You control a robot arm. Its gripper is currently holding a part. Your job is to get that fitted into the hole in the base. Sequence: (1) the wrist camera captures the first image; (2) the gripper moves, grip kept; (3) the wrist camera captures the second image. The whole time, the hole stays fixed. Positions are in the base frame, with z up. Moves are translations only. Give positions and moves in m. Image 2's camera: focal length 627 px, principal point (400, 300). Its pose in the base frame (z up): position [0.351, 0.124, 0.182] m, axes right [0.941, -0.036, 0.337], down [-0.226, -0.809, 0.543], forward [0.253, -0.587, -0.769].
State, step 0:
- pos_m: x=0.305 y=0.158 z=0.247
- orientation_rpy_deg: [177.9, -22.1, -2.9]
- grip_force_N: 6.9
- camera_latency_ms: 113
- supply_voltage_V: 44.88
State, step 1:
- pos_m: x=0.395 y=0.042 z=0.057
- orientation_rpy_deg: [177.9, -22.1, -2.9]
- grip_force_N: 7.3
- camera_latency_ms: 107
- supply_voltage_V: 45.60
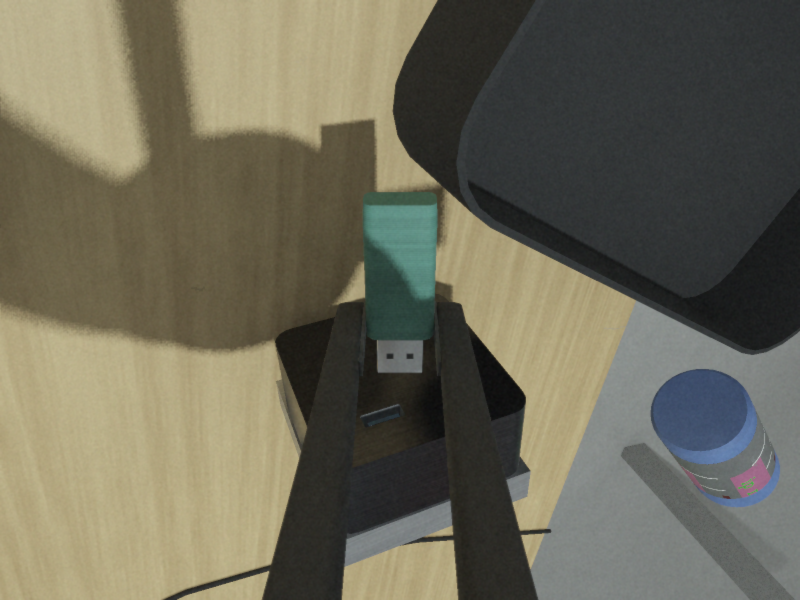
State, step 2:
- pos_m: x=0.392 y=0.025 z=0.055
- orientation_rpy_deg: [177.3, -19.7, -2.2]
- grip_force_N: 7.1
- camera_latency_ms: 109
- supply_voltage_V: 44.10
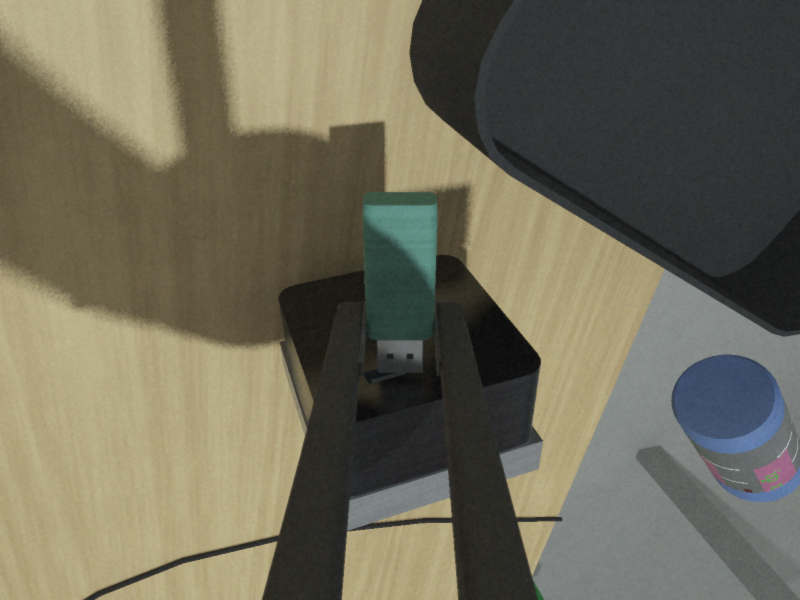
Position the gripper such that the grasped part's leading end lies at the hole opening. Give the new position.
x=0.389 y=0.023 z=0.053
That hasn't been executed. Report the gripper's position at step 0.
x=0.305 y=0.158 z=0.247
